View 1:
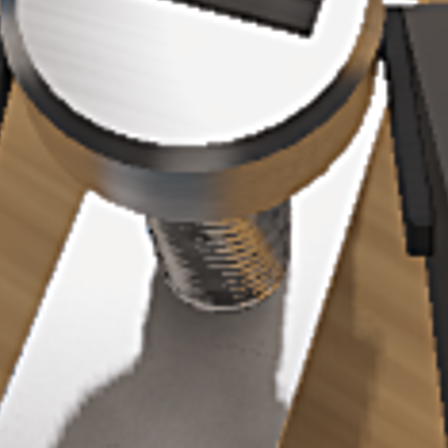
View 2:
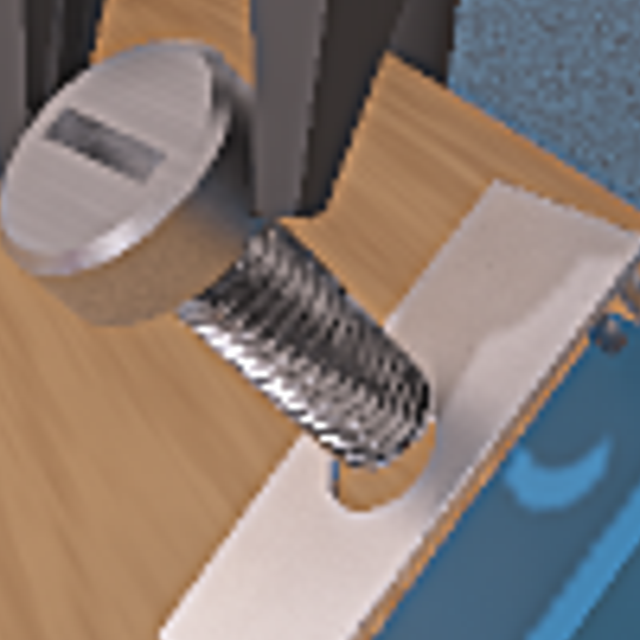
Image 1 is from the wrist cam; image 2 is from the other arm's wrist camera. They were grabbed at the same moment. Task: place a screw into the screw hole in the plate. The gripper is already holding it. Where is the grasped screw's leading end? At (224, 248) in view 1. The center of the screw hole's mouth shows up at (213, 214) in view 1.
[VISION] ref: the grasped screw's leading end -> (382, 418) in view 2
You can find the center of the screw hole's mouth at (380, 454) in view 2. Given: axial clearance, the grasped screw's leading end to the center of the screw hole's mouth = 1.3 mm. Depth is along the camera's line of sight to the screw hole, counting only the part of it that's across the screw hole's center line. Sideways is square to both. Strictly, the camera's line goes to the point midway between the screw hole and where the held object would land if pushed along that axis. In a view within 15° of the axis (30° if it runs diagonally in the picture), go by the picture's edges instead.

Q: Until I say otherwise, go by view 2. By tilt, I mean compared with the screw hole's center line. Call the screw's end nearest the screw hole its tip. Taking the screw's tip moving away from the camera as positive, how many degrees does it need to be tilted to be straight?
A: -4.8°

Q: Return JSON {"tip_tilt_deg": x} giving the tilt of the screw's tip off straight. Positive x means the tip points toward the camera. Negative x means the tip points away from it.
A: {"tip_tilt_deg": -4.8}

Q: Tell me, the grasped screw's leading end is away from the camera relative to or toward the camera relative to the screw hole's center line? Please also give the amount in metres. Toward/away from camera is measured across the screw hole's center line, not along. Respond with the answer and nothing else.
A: 0.004 m away

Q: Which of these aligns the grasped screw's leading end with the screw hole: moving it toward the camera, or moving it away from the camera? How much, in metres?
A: 0.004 m toward

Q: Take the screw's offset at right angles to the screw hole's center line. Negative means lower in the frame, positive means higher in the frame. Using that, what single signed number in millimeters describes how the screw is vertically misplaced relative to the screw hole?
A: +4 mm

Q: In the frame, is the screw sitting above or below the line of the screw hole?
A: Above
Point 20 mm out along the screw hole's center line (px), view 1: (219, 158)
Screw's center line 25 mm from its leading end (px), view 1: (215, 179)
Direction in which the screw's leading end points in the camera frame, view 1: [0.03, 0.46, 0.89]
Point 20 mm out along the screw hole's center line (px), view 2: (305, 390)
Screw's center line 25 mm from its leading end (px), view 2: (299, 336)
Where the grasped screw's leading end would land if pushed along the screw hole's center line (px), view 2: (387, 422)
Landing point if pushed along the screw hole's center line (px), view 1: (224, 251)

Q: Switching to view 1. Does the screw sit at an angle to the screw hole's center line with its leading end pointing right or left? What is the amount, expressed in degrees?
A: 5.3 degrees right

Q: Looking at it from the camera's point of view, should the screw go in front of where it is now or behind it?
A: behind

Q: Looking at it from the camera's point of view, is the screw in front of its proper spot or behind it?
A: front
